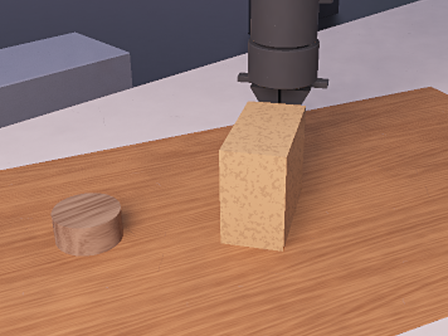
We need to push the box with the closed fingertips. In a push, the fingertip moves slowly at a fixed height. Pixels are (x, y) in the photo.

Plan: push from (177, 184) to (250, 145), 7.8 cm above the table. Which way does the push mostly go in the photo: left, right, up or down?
right

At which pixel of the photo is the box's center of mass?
(264, 172)

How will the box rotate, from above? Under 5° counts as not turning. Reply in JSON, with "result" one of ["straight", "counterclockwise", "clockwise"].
{"result": "straight"}
